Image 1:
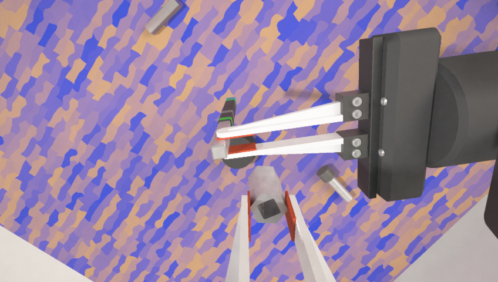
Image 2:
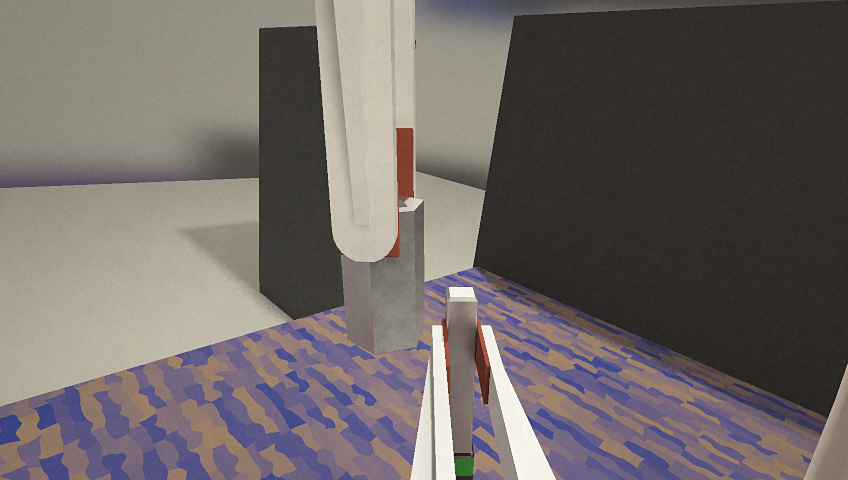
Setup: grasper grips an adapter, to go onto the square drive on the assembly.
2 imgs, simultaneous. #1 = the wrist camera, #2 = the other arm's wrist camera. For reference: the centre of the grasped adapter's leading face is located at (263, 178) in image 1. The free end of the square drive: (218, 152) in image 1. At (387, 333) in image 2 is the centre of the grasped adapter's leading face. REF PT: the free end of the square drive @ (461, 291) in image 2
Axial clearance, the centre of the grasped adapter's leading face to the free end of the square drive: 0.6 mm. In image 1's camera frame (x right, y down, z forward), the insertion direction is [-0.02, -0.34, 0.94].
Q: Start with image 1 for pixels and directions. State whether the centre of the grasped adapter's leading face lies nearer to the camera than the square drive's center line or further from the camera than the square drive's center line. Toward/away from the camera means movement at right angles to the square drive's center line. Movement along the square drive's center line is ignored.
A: Further
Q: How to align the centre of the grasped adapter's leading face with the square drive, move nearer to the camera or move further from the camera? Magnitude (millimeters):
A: Nearer, 17 mm
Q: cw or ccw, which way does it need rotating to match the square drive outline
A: cw
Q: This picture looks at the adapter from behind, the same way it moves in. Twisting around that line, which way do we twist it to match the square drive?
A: Clockwise.
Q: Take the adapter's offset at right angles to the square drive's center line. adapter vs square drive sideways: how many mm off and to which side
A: 29 mm, right
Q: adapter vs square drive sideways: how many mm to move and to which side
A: 29 mm, left
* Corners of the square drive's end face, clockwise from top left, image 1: (211, 147), (224, 146), (226, 157), (213, 159)
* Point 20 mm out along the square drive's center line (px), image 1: (215, 166)
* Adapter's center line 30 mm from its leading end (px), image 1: (268, 204)
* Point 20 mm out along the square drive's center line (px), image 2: (463, 230)
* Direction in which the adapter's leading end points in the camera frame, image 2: [0.01, 0.95, 0.32]
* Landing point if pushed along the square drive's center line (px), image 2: (387, 335)
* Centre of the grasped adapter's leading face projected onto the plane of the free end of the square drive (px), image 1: (263, 177)
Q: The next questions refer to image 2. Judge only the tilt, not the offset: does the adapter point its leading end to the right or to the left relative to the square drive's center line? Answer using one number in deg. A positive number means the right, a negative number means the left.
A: 0
